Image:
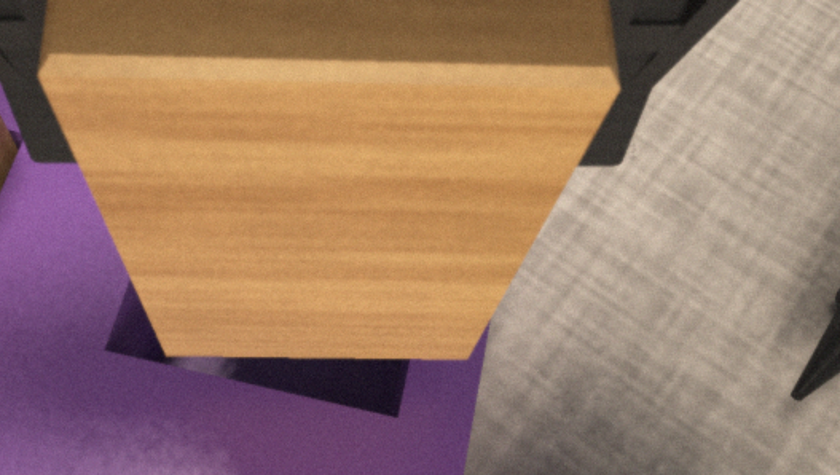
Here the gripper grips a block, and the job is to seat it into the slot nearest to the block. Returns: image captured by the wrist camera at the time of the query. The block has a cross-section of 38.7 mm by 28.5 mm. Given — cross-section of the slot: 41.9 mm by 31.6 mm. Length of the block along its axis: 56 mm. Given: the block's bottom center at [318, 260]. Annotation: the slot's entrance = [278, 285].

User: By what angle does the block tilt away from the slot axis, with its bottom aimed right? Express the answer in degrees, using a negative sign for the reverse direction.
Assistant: +0.5
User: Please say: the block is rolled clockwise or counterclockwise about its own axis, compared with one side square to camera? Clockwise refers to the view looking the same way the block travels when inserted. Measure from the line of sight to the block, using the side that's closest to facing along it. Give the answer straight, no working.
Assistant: Counterclockwise
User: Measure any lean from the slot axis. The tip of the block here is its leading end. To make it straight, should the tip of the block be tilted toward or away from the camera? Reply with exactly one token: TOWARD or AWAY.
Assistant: TOWARD
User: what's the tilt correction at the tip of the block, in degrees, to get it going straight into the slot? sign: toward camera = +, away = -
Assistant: +2.7°
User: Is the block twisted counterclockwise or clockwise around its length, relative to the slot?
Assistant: Counterclockwise
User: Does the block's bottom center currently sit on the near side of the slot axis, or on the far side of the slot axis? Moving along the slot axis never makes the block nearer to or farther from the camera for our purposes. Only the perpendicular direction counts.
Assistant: Near side
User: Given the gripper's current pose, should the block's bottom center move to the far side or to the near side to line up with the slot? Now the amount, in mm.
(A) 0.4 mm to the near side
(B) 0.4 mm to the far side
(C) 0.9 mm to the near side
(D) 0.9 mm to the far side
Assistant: D
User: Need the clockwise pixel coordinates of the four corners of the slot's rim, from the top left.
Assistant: [170, 165], [438, 224], [397, 418], [104, 350]
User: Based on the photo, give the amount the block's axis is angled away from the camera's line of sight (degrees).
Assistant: 26.6
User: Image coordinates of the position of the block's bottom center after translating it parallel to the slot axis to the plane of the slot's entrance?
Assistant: [316, 290]
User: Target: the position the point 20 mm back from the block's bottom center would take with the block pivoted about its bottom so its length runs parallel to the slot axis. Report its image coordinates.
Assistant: [323, 173]
